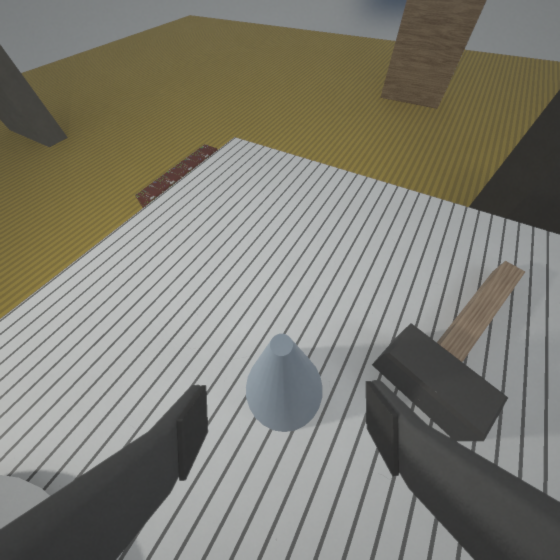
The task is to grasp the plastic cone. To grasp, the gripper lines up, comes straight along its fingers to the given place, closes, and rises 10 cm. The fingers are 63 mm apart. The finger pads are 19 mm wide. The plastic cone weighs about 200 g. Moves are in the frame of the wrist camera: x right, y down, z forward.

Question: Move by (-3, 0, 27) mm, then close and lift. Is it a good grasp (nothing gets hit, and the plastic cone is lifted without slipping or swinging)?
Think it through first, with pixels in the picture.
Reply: Open fingertips: (216, 380) and (340, 377)
Their height above the table: 128 mm
Way in: clear.
Between the pads: nothing. They close 7 mm short of it.
Answer: No

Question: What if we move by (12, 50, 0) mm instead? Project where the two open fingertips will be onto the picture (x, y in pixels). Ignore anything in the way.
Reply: (237, 534) and (395, 531)

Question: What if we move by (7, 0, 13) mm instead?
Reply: (232, 393) and (372, 390)
